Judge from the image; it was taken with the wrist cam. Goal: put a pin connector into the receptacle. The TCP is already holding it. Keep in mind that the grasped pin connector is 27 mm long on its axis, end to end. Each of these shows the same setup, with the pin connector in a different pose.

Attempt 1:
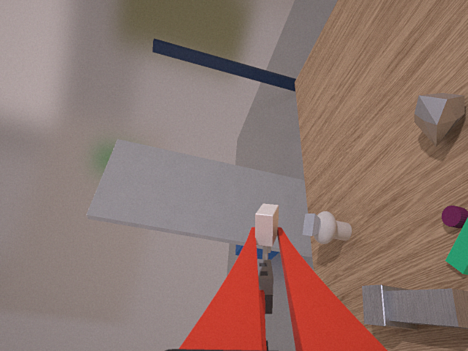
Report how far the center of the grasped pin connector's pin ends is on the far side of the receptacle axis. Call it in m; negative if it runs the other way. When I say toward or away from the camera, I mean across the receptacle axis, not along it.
-0.0008
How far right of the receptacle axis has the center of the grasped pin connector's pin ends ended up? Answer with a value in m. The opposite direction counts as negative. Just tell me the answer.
0.0017
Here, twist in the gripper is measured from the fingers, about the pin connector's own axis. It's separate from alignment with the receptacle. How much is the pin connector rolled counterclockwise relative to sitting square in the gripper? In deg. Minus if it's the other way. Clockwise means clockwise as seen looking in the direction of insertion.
-16

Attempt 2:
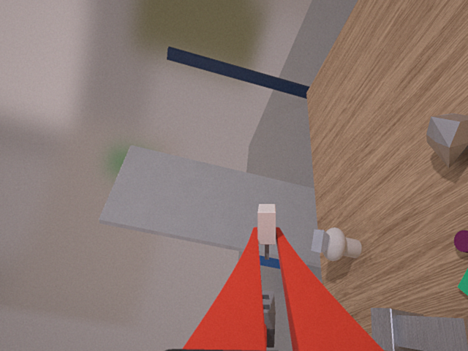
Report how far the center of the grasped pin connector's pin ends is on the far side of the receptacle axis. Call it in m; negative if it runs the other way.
0.0032
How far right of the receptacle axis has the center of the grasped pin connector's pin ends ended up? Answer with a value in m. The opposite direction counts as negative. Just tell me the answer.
-0.0001
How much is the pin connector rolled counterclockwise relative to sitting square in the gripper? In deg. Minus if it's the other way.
-5

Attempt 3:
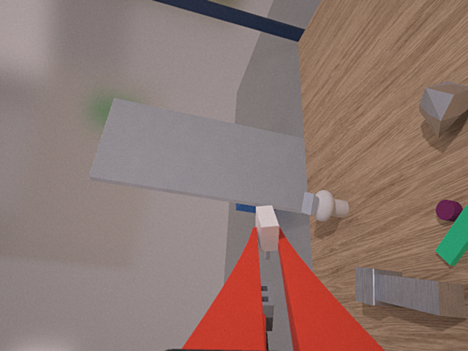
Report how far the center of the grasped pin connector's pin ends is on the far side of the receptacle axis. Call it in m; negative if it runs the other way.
-0.0003
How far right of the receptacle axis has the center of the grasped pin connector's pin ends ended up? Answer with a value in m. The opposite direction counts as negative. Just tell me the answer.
-0.0002
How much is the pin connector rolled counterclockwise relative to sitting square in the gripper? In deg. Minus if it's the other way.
7

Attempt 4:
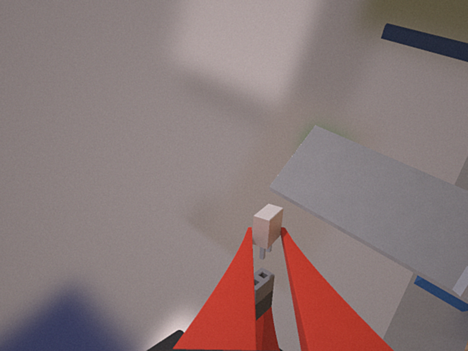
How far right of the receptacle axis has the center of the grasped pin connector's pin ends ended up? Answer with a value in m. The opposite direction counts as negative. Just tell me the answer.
0.0025
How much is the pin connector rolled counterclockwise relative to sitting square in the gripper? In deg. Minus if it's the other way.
-30

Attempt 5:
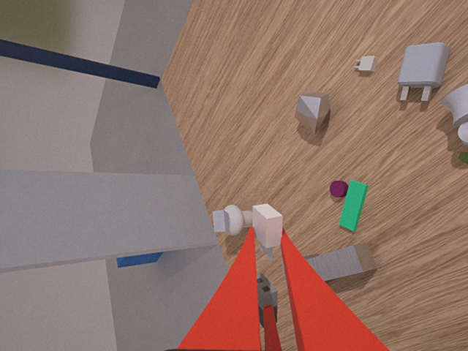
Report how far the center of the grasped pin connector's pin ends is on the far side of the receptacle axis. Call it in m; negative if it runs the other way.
-0.0032
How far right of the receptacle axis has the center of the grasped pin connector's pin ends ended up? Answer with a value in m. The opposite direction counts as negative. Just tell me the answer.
0.0023
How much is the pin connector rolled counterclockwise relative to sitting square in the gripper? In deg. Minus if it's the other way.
22
